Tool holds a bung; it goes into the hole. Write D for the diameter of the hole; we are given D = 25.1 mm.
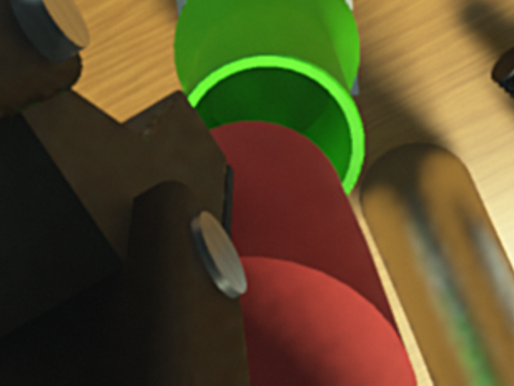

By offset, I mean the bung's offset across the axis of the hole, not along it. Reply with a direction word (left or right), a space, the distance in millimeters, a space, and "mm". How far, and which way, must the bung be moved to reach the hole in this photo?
right 2.0 mm

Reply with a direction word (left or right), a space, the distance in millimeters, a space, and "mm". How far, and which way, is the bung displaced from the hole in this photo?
left 2.0 mm

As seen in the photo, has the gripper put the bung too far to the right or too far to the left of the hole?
It has put it too far to the left.

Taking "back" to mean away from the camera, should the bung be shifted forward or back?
back
